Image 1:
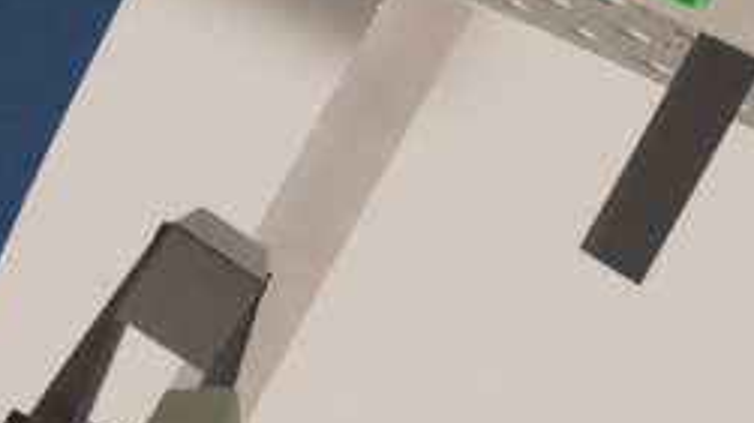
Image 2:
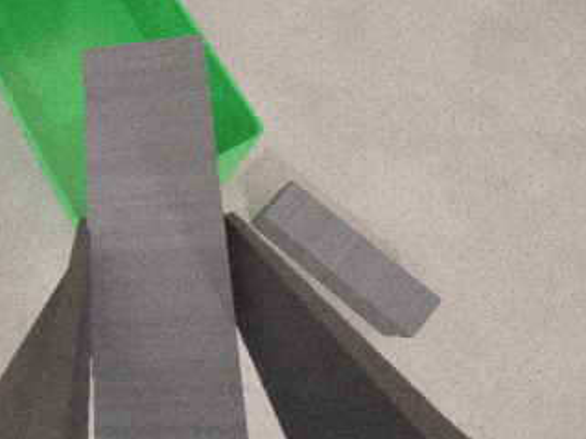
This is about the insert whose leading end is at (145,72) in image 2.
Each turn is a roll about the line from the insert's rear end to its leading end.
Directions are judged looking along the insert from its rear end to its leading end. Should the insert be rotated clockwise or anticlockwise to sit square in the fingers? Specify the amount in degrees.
7° clockwise

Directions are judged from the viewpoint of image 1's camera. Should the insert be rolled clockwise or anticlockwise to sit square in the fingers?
anticlockwise

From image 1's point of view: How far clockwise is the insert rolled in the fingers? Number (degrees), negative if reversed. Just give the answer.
7
